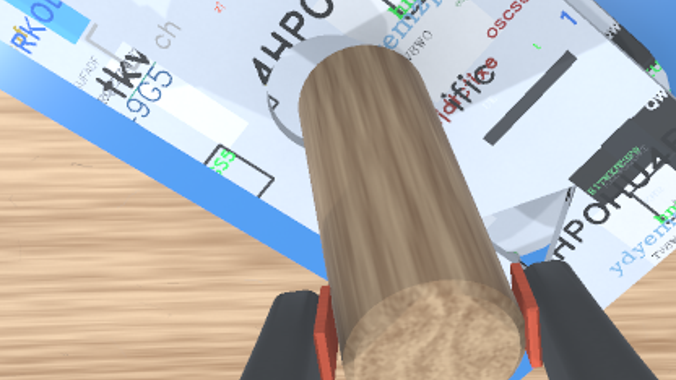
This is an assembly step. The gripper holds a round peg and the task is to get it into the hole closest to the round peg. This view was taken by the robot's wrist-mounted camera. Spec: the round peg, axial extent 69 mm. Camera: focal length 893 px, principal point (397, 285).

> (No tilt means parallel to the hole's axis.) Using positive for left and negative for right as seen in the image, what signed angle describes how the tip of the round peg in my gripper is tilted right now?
5°

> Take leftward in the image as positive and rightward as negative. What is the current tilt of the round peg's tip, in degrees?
5°

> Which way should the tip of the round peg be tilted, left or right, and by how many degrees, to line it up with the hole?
Right, 5 degrees

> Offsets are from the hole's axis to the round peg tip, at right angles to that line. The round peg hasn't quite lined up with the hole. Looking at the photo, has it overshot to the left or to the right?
It has overshot to the right.
